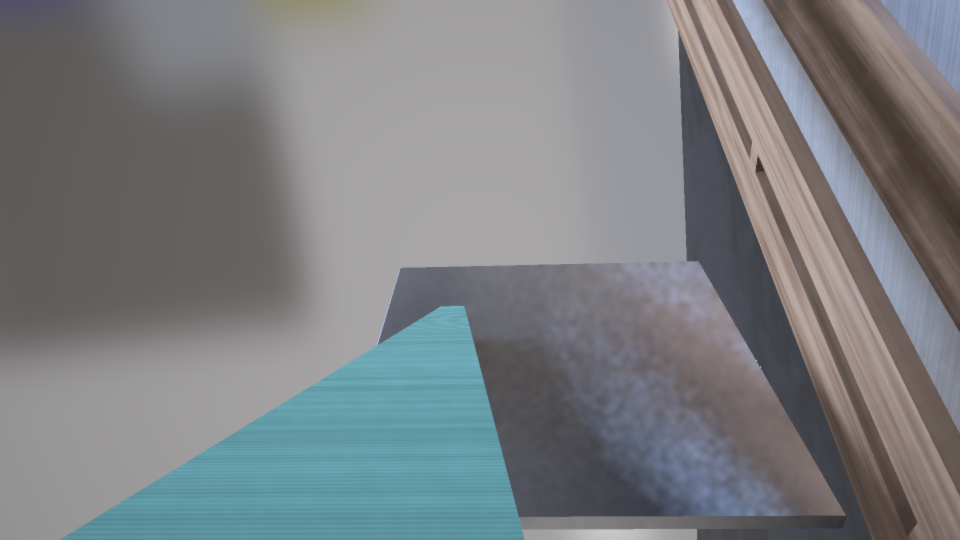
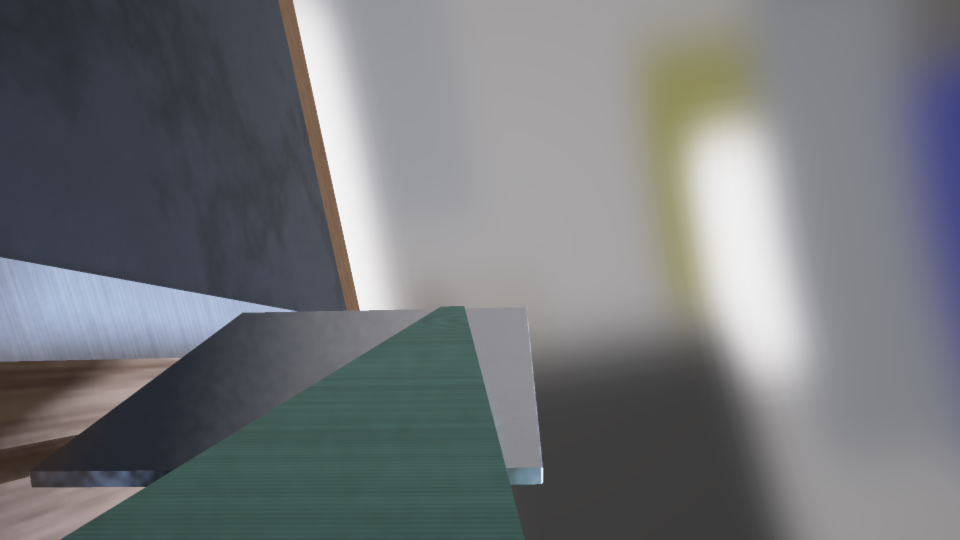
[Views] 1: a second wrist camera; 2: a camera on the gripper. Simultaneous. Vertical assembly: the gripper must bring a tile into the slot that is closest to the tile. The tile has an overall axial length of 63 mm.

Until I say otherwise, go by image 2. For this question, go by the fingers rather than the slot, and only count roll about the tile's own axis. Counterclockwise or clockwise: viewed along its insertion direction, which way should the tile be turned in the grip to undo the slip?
It should be turned counterclockwise in the grip.

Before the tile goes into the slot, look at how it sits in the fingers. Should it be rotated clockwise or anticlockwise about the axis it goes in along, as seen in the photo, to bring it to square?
It should be rotated anticlockwise.

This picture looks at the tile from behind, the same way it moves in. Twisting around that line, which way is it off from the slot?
Counterclockwise.

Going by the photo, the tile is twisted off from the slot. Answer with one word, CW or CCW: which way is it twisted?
CCW

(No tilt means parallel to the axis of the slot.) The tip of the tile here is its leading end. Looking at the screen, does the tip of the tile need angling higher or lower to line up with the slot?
Lower

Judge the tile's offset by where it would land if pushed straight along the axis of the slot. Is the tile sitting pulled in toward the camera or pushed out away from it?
Pulled in toward the camera, 2 mm.

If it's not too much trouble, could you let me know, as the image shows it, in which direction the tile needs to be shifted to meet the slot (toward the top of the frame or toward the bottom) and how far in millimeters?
Toward the bottom of the frame, 10 mm
